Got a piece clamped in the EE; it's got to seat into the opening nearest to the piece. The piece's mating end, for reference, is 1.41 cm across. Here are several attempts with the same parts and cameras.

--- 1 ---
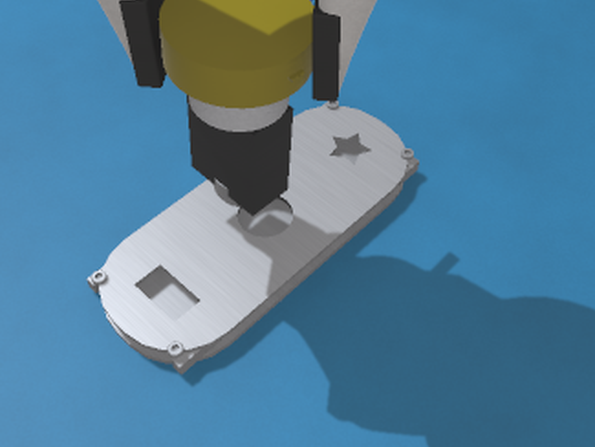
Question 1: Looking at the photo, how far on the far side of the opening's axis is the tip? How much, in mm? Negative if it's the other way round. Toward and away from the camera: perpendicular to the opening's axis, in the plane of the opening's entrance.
+1
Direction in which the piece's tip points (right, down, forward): [-0.08, 0.64, 0.76]
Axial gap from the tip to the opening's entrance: 10 mm

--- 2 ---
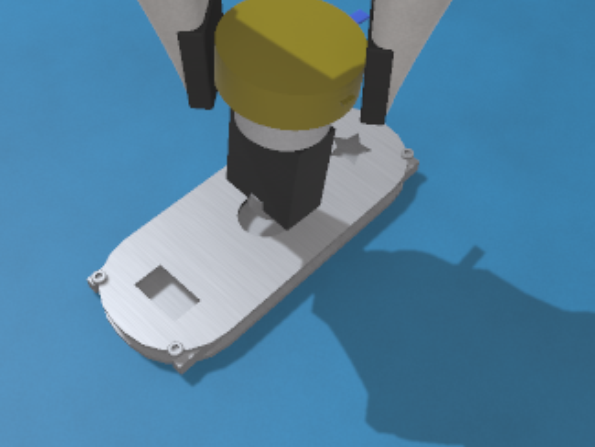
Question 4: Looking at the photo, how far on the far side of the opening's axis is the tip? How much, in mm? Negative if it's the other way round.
0
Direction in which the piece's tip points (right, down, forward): [-0.13, 0.63, 0.76]
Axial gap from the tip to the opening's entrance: 4 mm

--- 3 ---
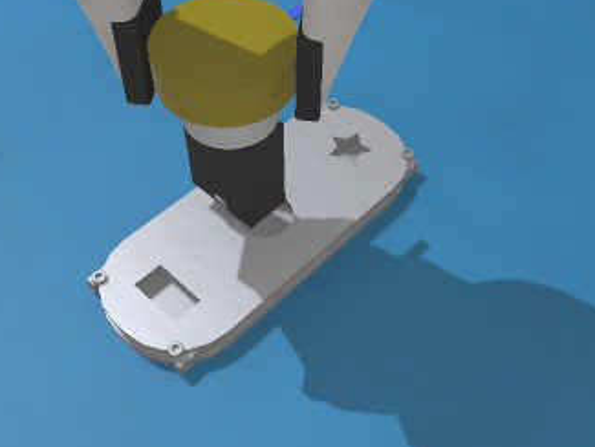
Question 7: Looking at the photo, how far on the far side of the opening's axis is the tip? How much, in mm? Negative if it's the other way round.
+3
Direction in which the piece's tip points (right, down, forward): [-0.02, 0.64, 0.77]
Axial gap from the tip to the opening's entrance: 2 mm

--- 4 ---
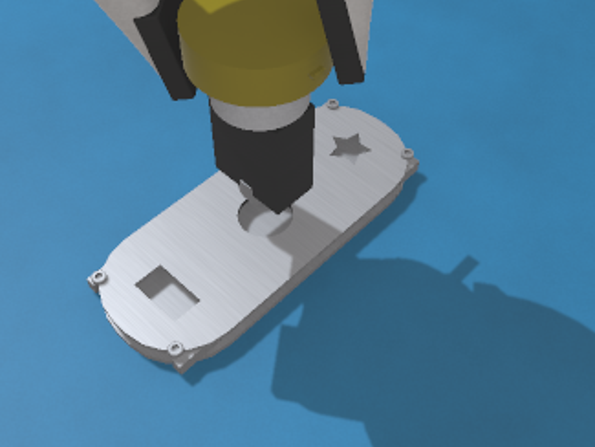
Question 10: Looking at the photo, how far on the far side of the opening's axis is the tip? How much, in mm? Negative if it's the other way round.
0
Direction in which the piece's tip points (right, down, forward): [-0.03, 0.64, 0.77]
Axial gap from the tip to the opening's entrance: 11 mm
